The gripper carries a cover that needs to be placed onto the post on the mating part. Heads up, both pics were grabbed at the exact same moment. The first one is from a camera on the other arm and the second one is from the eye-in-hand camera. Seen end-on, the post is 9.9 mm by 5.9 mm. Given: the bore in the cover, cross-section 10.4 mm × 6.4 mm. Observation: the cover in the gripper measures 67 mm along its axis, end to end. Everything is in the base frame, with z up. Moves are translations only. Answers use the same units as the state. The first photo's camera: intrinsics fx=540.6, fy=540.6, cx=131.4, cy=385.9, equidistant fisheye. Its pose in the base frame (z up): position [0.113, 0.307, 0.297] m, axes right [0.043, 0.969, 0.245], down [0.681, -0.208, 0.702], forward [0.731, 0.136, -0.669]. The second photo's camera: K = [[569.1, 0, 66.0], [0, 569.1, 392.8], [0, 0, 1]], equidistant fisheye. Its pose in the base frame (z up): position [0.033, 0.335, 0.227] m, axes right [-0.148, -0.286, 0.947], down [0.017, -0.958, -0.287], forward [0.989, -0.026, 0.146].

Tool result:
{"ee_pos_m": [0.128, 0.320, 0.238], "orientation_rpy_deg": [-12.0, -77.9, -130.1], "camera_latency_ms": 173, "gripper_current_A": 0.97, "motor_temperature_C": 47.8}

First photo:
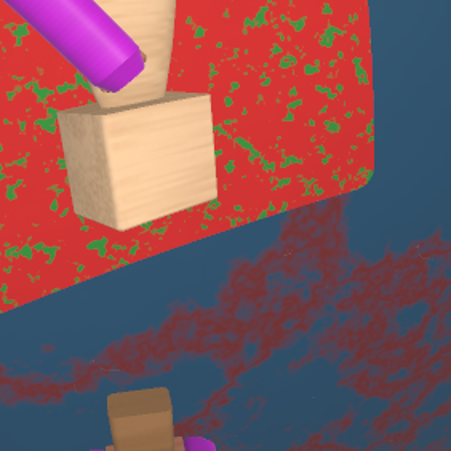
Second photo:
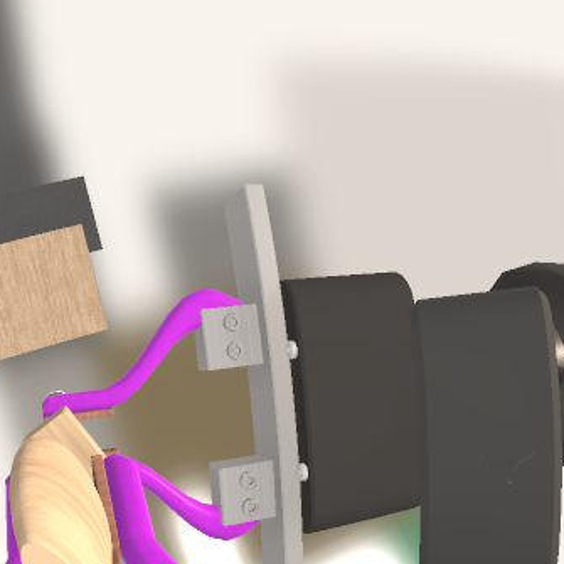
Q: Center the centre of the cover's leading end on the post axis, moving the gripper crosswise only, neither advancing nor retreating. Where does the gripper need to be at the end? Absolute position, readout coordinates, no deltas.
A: [0.128, 0.317, 0.236]

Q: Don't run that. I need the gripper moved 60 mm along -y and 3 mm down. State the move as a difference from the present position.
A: [0.000, -0.060, -0.003]
